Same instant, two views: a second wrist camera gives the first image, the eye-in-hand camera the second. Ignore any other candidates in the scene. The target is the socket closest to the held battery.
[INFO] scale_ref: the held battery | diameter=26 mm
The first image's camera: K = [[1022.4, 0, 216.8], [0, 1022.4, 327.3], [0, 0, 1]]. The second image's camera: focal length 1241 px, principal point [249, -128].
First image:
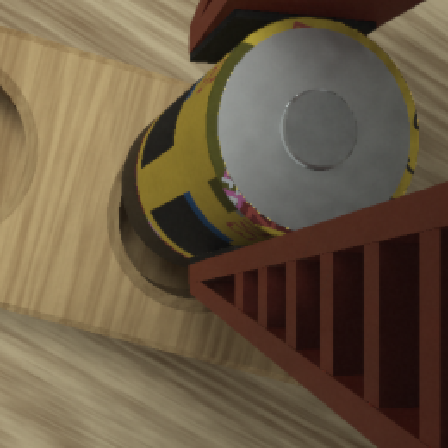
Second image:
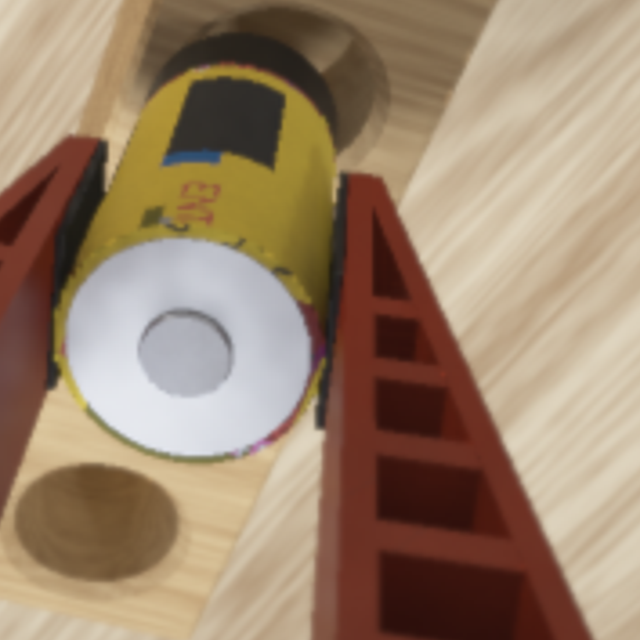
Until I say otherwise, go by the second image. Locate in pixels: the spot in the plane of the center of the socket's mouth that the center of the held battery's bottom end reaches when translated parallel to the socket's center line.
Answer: [241, 103]
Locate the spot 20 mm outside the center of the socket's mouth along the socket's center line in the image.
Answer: [281, 191]
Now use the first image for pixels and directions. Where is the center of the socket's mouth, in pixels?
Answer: [201, 218]
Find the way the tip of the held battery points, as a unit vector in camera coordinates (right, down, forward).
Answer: [-0.28, 0.00, 0.96]
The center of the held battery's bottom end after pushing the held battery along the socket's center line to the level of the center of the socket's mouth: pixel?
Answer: [197, 189]
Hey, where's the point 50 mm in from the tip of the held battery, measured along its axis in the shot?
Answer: [316, 130]
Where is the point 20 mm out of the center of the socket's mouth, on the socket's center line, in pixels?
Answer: [218, 220]
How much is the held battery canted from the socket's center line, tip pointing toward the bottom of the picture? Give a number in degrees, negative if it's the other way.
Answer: +6.6
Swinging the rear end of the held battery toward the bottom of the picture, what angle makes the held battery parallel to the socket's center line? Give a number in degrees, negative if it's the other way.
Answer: +6.6
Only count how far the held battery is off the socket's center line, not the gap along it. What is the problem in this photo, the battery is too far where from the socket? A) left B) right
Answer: A
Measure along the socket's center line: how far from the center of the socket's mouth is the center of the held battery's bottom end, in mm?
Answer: 4.5 mm
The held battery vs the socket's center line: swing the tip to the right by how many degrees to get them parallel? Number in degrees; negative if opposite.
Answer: +8.1
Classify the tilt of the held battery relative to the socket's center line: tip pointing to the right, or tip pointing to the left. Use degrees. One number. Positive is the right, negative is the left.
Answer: -8.1
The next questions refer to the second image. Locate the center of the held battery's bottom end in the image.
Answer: [241, 122]
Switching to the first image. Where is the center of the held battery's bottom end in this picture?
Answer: [200, 188]
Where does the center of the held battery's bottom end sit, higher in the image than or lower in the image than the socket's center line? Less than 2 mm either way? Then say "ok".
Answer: higher
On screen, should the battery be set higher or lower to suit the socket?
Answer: lower
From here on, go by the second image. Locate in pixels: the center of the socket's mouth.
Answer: [277, 101]
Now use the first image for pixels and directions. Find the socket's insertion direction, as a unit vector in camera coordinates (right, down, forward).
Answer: [-0.14, -0.12, 0.98]
